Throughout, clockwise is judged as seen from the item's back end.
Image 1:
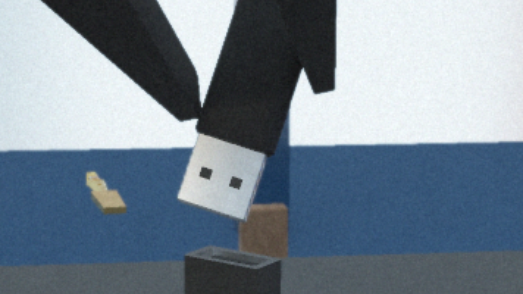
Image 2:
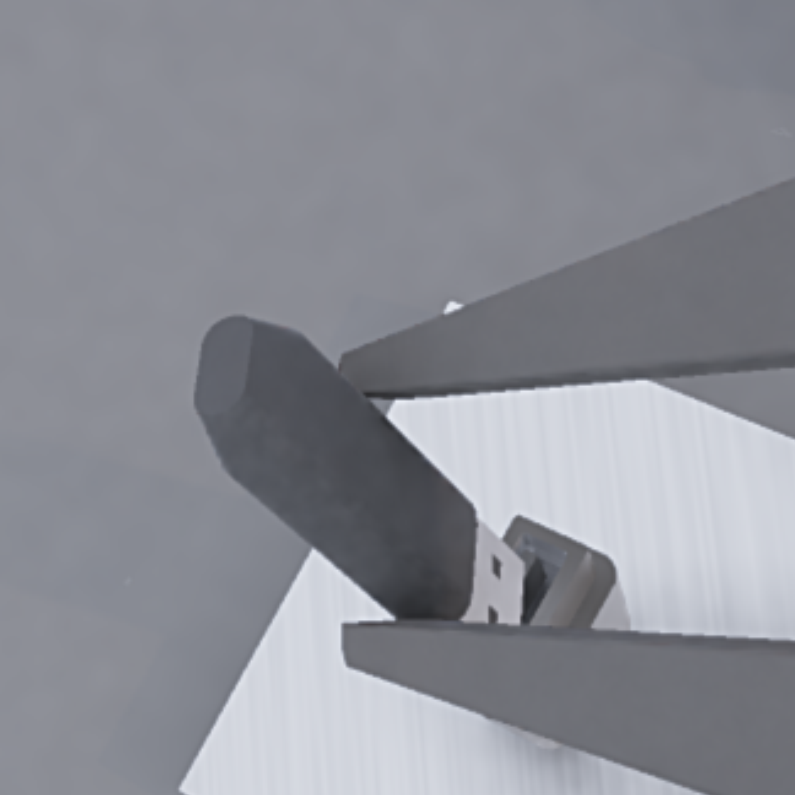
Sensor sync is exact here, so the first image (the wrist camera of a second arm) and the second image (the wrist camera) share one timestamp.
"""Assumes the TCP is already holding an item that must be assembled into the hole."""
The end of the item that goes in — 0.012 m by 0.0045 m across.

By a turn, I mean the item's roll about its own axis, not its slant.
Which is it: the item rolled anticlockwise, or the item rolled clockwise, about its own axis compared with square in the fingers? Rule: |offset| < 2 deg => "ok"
anticlockwise
